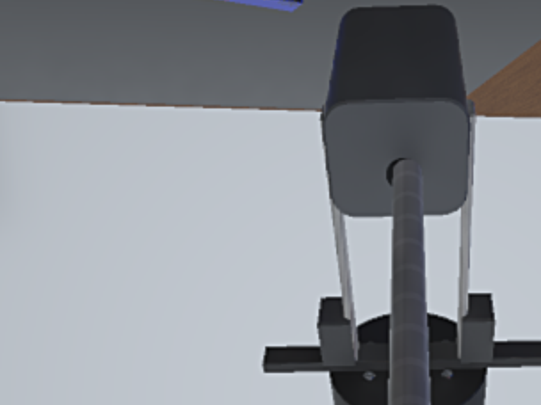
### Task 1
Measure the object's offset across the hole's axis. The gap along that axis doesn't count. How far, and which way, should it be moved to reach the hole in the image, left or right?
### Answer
1.2 mm left
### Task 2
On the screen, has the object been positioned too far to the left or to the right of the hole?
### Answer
It has been positioned too far to the right.
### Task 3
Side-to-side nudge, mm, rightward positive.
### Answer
-1.2 mm
